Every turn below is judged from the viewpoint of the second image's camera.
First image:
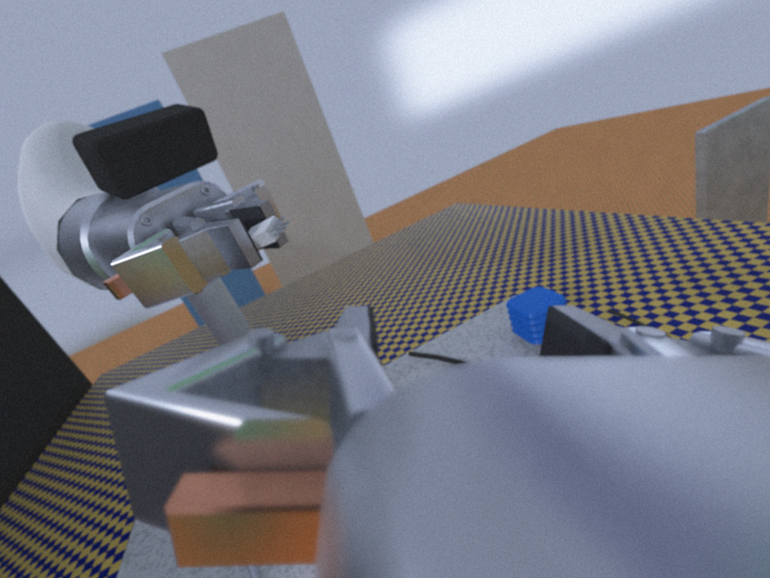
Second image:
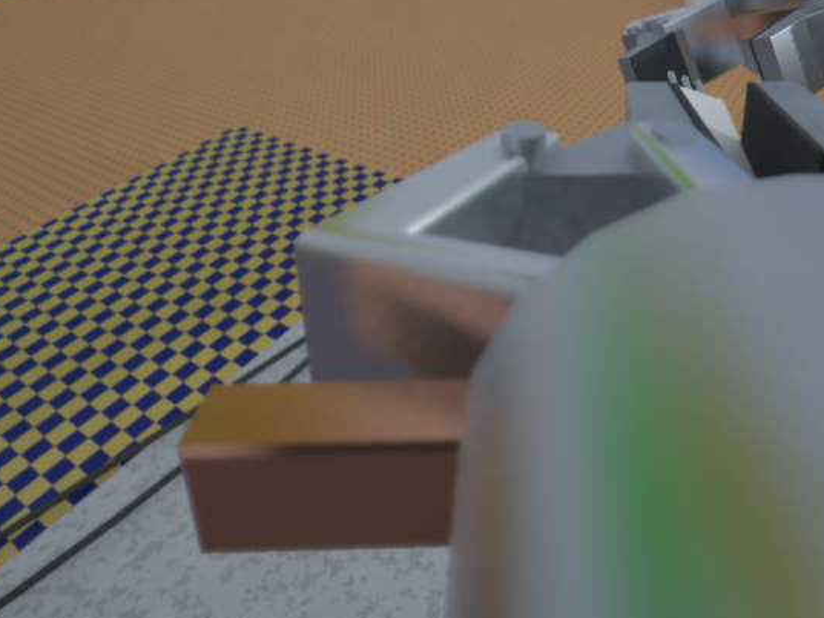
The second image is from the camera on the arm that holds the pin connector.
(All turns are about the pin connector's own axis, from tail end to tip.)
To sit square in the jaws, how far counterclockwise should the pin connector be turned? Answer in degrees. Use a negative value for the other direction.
20

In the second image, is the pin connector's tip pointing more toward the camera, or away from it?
away

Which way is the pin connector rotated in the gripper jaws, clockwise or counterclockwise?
clockwise
